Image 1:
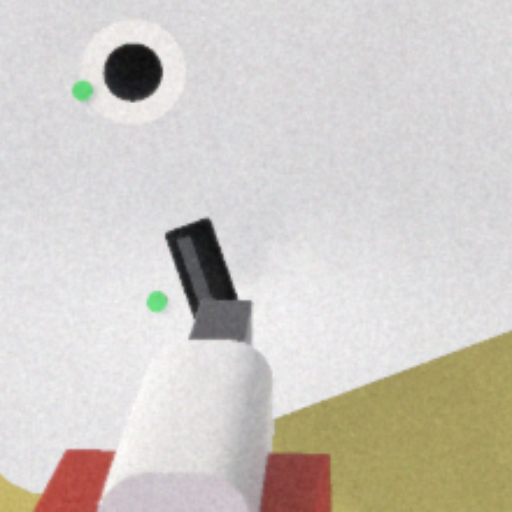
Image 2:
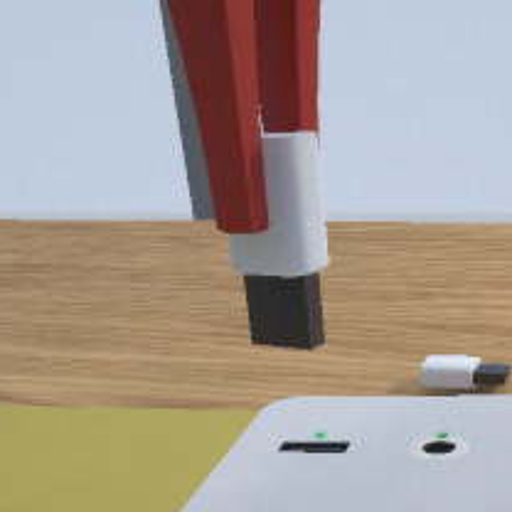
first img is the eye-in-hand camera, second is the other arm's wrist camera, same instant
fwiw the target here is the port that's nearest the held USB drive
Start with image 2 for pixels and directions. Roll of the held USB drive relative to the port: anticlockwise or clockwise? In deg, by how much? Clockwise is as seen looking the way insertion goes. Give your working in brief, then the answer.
Across its tip, its midline runs from (259, 341) to (318, 347)
Matched to the port, that would run from (253, 344) to (323, 344)
So it's rolled about 21° clockwise
=> 21° clockwise
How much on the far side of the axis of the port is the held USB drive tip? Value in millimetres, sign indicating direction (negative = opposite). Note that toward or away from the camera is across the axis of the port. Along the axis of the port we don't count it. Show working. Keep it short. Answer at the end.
Image 2: tip at (288, 344), port at (314, 446)
Image 1: tip at (225, 369), port at (207, 282)
Let g be the gap along the axis, d the offset away from image 2's camera, and s the offset to the right in image 2
s ≈ -2.3 mm
In image 2 it looks 17.1 mm out along the axis: 0.93 g + 0.37 d = 17.1
In image 1 it looks 3.1 mm across the axis (right is positive): -0.66 d - 0.75 s = 3.1
Solving: g = 19.2 mm, d = -2.1 mm
=> -2.1
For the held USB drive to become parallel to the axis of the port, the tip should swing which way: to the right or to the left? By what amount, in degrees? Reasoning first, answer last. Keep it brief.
Tip at (288, 344)
30 mm back along its center line: (266, 147)
If it were straight, that would be at (264, 148)
The difference has a component of 2.4 px to the right
At about 6.68 px/mm, that's 2.4 / 6.68 = 0.4 mm
Its rear end leans asin(0.4 / 30) = 1° that way, so its tip points to the left
=> 1° right
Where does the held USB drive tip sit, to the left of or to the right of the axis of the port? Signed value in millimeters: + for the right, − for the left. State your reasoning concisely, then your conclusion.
Tip at (288, 344), port at (314, 446)
Gap along the axis ≈ 19.3 mm
Pushed straight in, it lands at (301, 452)
Its miss has a component of 13.1 px to the left
Scale that way ≈ 5.73 px/mm
Offset = 13.1 / 5.73 = 2.3 mm
=> -2.3
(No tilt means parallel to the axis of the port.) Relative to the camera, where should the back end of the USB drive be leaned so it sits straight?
Toward the camera
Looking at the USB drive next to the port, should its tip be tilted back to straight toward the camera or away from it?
Its tip should be tilted back away from the camera.
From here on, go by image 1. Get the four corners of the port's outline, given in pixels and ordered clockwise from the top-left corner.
(163, 232), (209, 216), (250, 332), (204, 349)
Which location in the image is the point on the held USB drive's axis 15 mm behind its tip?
(204, 457)
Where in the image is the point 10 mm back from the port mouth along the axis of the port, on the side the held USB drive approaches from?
(198, 321)
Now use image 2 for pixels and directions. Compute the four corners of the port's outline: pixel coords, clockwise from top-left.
(283, 441), (351, 441), (345, 452), (276, 452)
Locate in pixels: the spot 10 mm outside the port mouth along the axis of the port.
(307, 392)
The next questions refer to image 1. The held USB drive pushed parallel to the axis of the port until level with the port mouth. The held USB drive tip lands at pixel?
(237, 288)
